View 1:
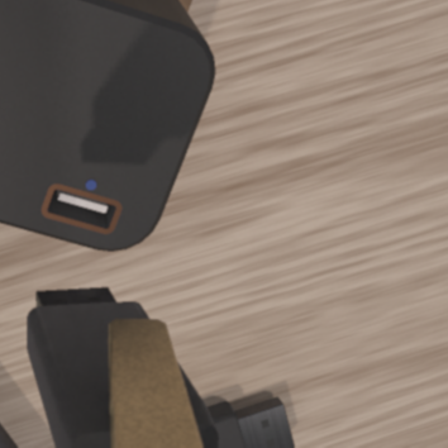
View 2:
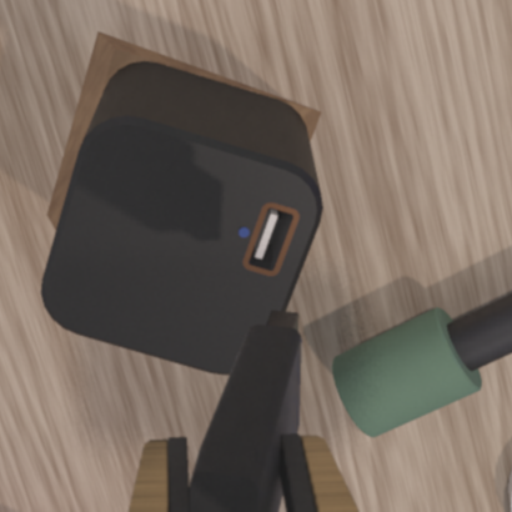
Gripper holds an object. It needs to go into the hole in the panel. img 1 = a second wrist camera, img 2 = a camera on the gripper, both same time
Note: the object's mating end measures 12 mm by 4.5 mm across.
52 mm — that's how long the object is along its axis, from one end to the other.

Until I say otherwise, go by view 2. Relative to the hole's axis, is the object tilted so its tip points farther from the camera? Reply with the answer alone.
yes

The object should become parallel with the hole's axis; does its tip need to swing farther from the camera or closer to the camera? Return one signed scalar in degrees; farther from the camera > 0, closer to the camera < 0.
-7

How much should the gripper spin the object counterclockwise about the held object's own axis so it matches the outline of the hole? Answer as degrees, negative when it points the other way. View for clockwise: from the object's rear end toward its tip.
-18

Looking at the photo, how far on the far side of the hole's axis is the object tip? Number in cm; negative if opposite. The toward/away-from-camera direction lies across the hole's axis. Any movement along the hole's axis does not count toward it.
0.37

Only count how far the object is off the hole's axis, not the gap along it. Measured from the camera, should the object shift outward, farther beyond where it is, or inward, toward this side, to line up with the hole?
Inward

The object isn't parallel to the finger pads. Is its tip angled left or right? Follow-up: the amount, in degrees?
right, 15°
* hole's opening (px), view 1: (81, 209)
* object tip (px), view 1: (72, 301)
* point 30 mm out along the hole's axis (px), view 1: (93, 287)
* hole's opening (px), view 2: (270, 239)
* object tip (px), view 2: (284, 344)
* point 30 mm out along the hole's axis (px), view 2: (277, 317)
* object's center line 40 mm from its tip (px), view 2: (241, 480)
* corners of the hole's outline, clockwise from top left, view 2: (268, 206), (294, 214), (273, 271), (247, 264)
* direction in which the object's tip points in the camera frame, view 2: [0.23, -0.24, 0.94]
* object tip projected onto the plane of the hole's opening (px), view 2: (276, 256)
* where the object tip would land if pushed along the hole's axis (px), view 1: (62, 214)

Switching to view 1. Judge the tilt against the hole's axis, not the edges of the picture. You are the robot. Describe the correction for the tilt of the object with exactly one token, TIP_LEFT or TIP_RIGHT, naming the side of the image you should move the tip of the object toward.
TIP_RIGHT
